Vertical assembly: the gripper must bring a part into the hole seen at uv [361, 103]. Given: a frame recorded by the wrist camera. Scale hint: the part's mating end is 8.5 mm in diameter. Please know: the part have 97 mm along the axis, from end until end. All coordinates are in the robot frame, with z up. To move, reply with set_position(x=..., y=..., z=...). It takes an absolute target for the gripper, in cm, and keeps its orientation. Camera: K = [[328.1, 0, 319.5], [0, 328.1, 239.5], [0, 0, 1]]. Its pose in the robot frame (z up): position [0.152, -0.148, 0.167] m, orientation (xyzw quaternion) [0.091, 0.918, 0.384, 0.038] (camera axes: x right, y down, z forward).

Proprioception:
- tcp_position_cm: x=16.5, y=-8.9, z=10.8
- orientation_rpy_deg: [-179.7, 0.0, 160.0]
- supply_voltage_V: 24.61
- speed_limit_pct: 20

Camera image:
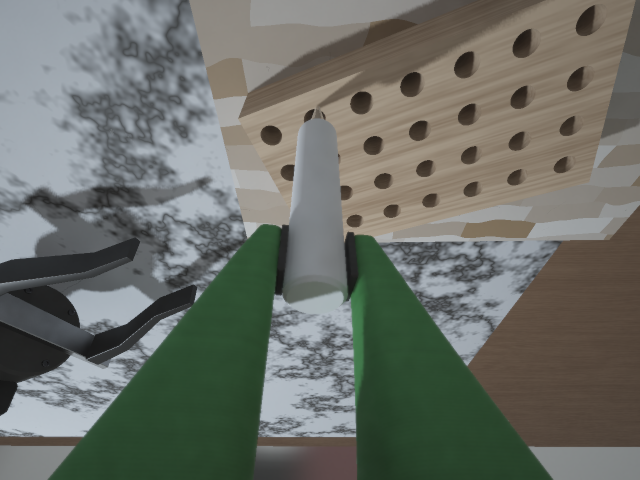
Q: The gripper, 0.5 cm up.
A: set_position(x=16.5, y=-8.9, z=11.3)

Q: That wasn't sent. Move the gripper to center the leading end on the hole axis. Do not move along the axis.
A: set_position(x=14.6, y=-8.7, z=10.8)

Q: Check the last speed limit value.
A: 20%
